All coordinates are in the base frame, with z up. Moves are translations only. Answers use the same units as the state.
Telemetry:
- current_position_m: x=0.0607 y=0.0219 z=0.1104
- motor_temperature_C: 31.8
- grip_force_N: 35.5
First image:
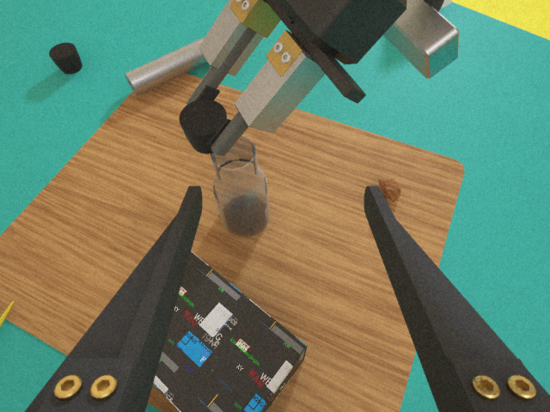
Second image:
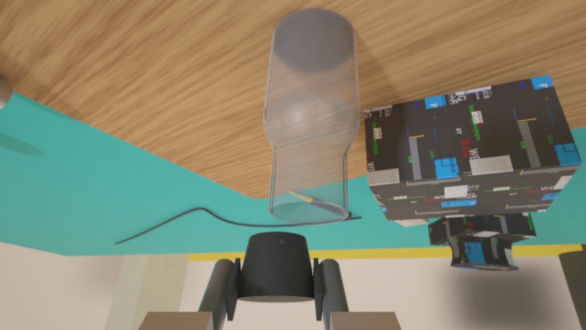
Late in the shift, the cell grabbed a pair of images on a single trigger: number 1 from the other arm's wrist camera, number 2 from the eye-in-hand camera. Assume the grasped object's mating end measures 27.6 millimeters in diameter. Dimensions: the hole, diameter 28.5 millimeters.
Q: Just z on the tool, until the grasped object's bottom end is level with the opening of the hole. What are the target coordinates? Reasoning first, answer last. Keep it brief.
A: Now at x=0.0607 y=0.0219 z=0.1104
Move by x=0.0000 y=0.0000 z=-0.0072
x: 0.0607 + 0.0000 = 0.0607
y: 0.0219 + 0.0000 = 0.0219
z: 0.1104 - 0.0072 = 0.1032
So: x=0.0607 y=0.0219 z=0.1032
